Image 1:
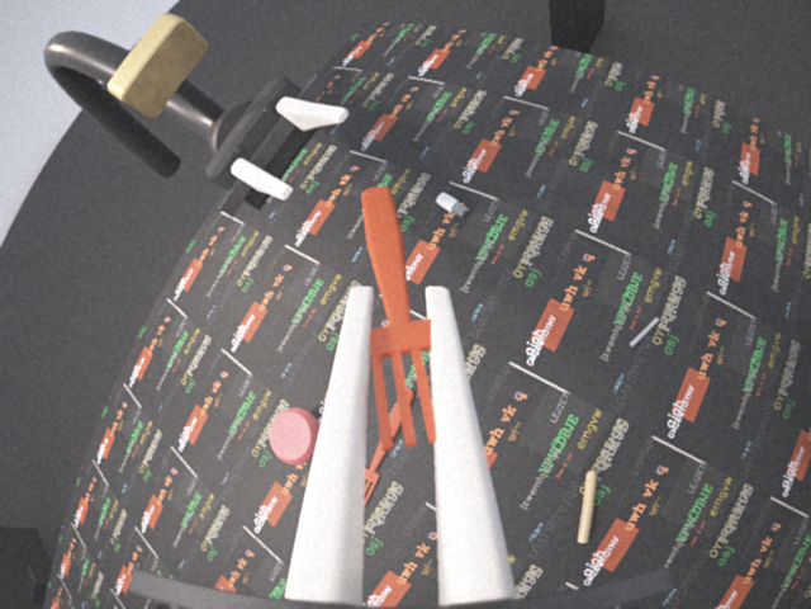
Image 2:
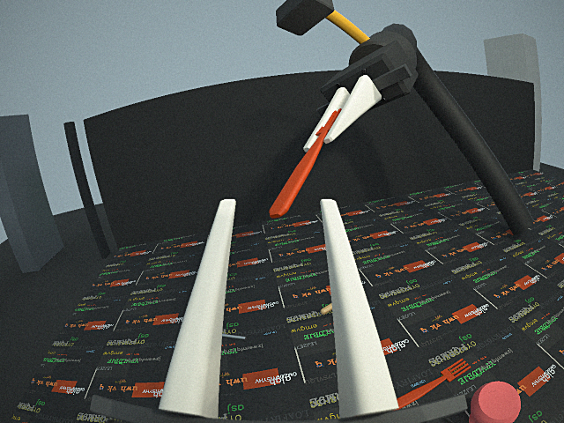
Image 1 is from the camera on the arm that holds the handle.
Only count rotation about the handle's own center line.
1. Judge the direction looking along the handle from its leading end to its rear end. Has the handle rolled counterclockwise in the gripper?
no
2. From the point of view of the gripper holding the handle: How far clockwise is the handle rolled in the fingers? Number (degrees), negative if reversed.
-7.0
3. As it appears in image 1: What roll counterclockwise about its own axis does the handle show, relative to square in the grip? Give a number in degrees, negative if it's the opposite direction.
7.0
